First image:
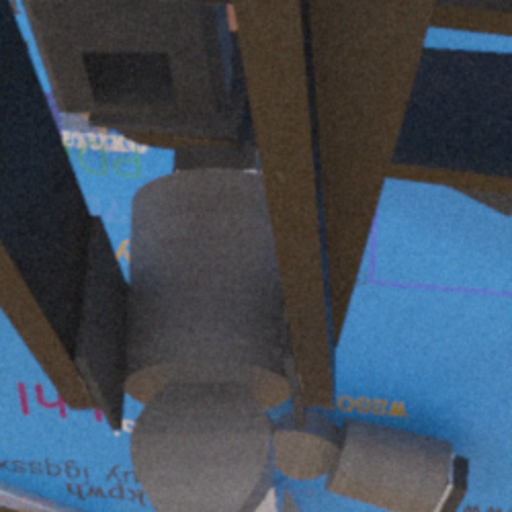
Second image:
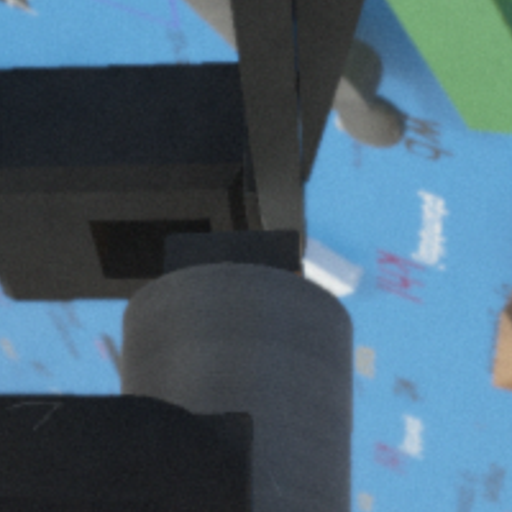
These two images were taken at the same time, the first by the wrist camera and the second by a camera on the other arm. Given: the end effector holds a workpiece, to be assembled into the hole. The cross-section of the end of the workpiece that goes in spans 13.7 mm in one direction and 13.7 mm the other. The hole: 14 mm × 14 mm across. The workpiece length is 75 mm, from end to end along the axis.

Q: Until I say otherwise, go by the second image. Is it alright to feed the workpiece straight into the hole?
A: No. Roll the workpiece 2° clockwise, as seen from its rear end. Shift the workpiece 9.4 mm left and 15.6 mm away from the camera. Then guide it straight in.
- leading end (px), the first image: (221, 167)
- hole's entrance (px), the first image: (130, 79)
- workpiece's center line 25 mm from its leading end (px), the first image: (213, 298)
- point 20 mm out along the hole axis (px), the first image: (120, 181)
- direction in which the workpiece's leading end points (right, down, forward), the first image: [0.00, -0.88, 0.47]
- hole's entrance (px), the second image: (155, 249)
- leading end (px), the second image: (239, 262)
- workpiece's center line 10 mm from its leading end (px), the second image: (237, 348)
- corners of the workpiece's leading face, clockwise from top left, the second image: (169, 233), (296, 228), (305, 289), (186, 294)
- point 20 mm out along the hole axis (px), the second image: (147, 408)
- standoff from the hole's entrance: 10.0 mm
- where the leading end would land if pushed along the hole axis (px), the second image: (240, 182)
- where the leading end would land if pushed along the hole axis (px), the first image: (223, 119)

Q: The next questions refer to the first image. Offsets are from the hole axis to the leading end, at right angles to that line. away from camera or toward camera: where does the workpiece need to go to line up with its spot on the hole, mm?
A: toward camera, 8.5 mm

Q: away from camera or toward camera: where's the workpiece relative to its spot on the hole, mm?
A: away from camera, 8.5 mm
